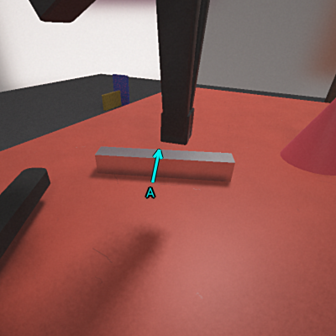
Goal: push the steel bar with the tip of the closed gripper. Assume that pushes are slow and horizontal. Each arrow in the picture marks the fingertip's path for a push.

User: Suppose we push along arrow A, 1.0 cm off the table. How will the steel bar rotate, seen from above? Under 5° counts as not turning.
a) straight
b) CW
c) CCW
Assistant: b
